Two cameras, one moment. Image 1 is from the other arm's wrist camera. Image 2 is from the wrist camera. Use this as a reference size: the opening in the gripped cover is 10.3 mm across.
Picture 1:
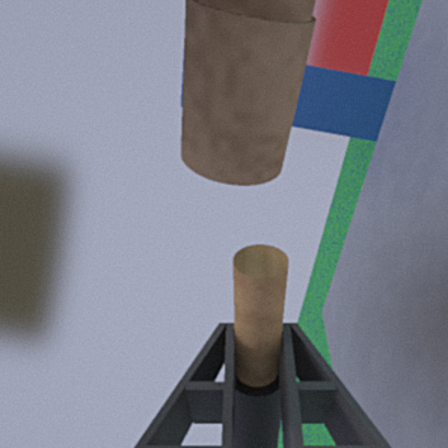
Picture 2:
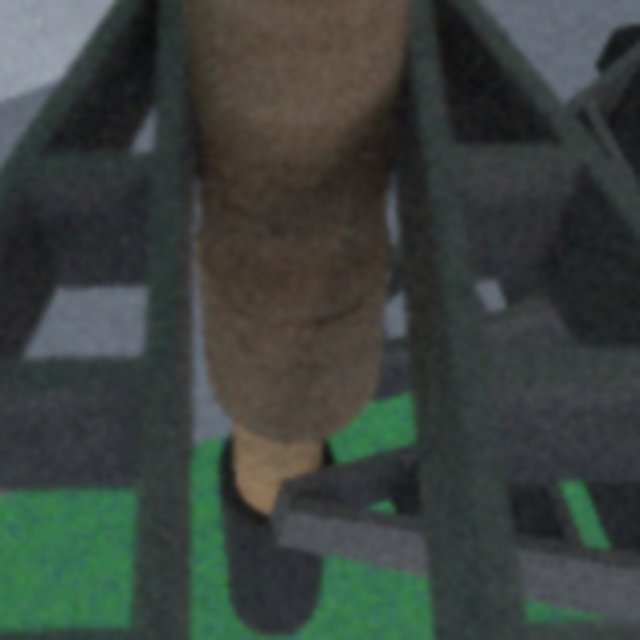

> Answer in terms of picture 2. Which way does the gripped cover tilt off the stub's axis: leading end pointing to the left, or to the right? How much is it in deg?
right, 1°

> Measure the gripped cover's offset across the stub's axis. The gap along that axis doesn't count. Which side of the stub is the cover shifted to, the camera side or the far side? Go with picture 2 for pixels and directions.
The camera side, 4.5 mm.

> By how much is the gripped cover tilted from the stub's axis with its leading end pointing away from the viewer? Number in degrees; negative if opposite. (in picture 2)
-9

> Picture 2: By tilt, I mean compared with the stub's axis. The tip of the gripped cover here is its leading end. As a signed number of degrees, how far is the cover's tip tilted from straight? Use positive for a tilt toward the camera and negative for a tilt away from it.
+9°
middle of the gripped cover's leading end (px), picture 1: (231, 161)
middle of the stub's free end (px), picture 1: (260, 260)
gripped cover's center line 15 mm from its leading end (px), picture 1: (248, 33)
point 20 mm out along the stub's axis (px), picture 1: (265, 139)
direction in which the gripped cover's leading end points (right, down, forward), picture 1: [-0.15, 0.69, 0.71]
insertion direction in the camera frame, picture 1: [0.00, 0.72, 0.69]
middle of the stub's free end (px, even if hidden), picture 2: (280, 377)
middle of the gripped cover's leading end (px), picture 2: (292, 361)
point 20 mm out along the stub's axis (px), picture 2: (282, 292)
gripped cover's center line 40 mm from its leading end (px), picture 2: (294, 26)
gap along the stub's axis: 16.8 mm
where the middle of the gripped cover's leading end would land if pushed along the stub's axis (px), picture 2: (289, 426)
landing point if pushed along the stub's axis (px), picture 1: (233, 258)

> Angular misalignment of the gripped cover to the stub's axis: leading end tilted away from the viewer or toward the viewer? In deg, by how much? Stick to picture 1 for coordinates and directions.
away, 2°

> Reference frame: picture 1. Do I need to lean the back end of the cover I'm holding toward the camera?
No.
